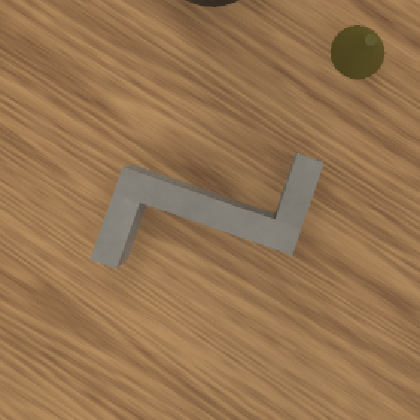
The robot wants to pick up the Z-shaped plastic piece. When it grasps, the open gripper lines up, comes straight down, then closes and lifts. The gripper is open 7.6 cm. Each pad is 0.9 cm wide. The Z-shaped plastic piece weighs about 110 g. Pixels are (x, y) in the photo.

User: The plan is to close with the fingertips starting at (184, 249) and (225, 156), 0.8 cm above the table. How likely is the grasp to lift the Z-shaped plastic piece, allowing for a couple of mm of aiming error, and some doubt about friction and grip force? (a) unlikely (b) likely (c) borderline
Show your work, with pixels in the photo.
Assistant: Way in: clear.
The fingers overlap it by 1.7 cm from their tips.
Width at the pads: 2.0 cm
Once gripped, the pads press on it head-on.
Weight: about 110 g
Center of mass: (209, 208), 0.5 cm horizontally from the middle of where it's gripped
The pads can hold that.
Answer: b
